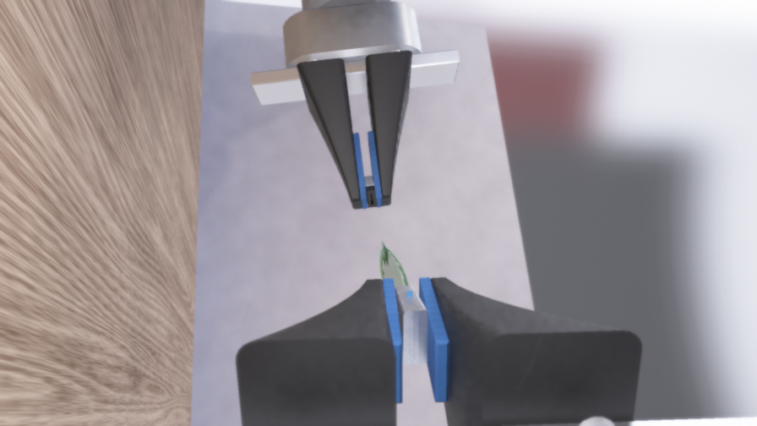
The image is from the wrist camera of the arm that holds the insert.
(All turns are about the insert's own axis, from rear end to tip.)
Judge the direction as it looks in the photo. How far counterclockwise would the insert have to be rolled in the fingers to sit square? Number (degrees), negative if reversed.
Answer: 0
